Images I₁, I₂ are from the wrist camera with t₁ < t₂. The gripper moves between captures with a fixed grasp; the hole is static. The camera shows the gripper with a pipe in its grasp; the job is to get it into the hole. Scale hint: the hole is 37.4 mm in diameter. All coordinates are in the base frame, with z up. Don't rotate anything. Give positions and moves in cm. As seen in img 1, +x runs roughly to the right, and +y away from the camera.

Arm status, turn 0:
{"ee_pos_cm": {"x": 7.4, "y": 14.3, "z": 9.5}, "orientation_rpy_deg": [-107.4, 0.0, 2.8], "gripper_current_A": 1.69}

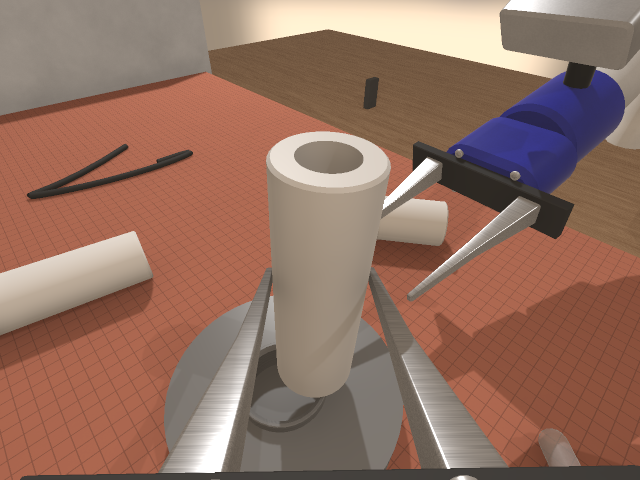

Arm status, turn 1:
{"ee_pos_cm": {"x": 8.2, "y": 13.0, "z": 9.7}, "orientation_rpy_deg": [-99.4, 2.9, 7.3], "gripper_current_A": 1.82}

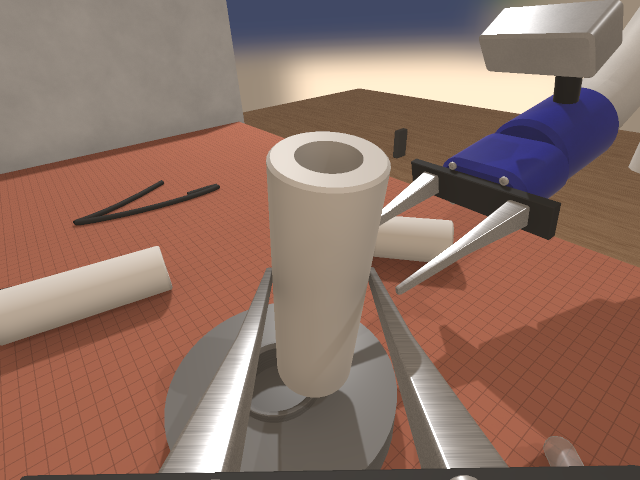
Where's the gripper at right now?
{"x": 8.2, "y": 13.0, "z": 9.7}
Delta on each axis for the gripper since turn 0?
{"x": 0.8, "y": -1.3, "z": 0.2}
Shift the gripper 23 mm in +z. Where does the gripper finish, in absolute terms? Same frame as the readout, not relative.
{"x": 8.2, "y": 13.0, "z": 12.0}
